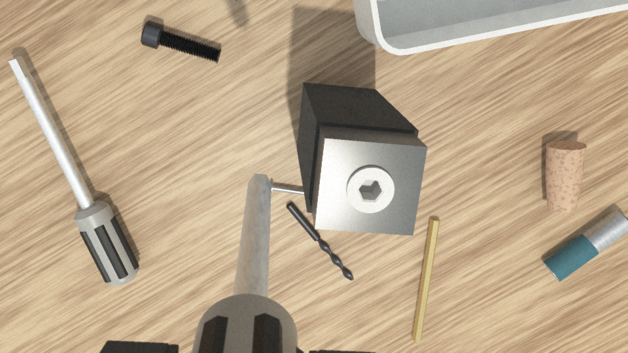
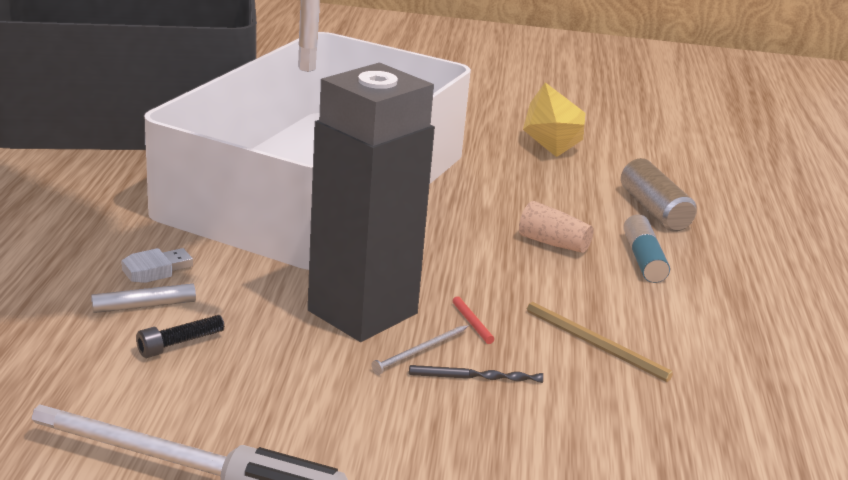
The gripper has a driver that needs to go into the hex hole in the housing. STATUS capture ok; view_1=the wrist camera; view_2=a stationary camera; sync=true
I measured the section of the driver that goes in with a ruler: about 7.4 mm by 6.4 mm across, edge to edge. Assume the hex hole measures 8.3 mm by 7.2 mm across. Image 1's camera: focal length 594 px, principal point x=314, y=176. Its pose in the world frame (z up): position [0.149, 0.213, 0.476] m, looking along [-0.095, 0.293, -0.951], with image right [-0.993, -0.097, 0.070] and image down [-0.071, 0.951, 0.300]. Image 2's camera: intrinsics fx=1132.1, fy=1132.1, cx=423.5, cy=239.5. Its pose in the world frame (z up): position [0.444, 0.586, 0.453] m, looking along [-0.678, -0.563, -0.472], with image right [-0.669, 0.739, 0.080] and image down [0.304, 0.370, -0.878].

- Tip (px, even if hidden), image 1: x=259, y=182
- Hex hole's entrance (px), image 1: x=370, y=190
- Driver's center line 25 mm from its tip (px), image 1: x=257, y=213
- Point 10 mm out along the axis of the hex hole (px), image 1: x=375, y=200
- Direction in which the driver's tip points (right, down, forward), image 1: [-0.06, -0.33, 0.94]
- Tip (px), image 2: x=306, y=68
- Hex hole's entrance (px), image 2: x=378, y=77
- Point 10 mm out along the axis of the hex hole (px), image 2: x=379, y=55
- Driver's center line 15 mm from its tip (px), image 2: x=308, y=33
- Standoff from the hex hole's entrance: 10.9 mm
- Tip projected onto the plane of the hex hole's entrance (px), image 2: x=305, y=94
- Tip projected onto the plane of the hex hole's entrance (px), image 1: x=260, y=172
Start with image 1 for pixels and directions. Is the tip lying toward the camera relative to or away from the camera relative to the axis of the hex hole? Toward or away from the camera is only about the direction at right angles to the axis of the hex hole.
Toward
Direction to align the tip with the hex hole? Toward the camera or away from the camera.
Away
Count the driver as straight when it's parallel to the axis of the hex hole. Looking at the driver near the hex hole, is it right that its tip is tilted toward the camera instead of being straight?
Yes
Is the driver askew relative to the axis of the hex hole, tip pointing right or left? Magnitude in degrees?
1.1 deg right
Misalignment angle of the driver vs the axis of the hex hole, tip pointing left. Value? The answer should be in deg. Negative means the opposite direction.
-1.1
